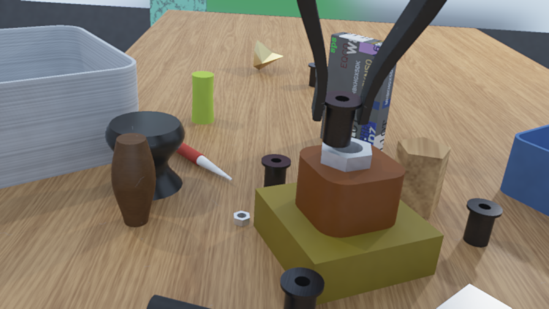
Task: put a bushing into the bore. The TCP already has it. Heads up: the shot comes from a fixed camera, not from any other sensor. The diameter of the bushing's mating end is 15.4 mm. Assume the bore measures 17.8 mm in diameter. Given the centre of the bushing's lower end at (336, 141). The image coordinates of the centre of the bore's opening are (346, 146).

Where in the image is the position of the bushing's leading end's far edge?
(337, 134)
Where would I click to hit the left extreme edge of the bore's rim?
(330, 144)
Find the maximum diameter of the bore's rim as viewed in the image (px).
33 px
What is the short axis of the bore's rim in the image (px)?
13 px
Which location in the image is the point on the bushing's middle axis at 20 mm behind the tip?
(341, 107)
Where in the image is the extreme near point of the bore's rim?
(346, 153)
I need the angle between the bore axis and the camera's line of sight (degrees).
67°
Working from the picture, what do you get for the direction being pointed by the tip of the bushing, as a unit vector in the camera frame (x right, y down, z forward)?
[-0.06, 0.86, 0.50]
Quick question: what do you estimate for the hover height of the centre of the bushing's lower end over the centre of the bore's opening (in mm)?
4.5 mm
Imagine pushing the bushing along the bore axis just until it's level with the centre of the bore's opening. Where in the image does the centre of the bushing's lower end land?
(335, 148)
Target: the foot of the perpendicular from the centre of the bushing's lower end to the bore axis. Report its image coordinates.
(347, 139)
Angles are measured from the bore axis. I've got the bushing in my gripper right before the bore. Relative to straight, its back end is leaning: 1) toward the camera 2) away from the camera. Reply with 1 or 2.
1
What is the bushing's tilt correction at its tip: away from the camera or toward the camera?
The tip needs 5° toward the camera.
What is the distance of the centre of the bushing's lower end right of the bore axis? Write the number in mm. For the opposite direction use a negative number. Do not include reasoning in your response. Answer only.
-5.9
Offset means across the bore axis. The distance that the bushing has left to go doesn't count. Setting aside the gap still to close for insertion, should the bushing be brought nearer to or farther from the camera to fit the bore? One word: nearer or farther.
farther
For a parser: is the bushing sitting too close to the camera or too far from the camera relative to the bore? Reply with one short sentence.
It is too close to the camera.
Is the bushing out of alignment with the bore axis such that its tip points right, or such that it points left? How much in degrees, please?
left, 1°
